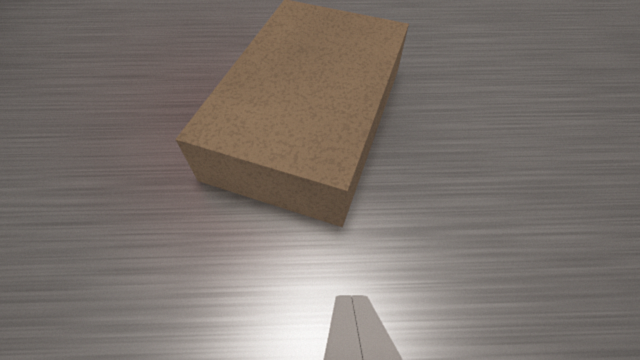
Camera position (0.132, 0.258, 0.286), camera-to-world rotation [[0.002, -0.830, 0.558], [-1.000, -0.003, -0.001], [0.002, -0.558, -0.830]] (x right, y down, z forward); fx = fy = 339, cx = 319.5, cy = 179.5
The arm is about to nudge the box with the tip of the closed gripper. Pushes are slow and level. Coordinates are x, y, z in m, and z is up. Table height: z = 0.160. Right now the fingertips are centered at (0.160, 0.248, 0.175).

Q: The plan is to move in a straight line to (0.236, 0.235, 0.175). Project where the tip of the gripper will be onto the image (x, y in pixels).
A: (371, 124)

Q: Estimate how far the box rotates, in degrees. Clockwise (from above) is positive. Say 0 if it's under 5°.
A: 0
